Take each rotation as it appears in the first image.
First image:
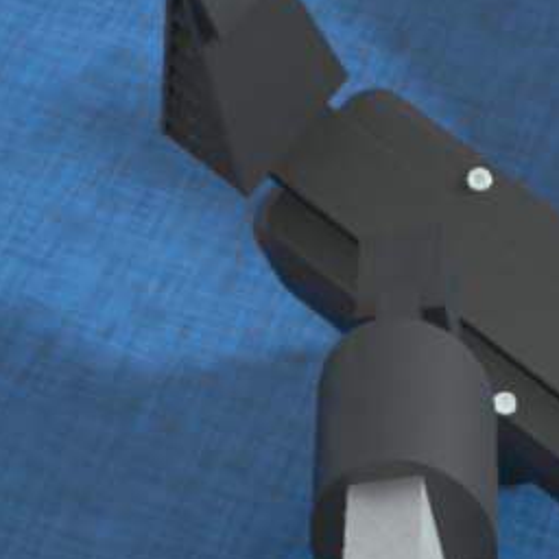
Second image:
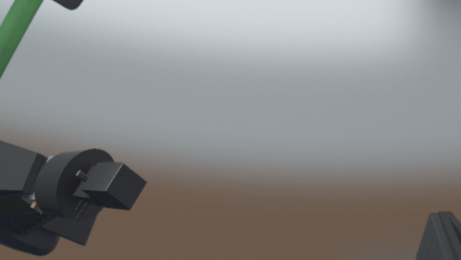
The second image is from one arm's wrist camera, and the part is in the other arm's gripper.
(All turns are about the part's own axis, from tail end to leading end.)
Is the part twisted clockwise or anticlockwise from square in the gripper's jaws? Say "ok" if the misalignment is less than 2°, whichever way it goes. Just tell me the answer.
anticlockwise
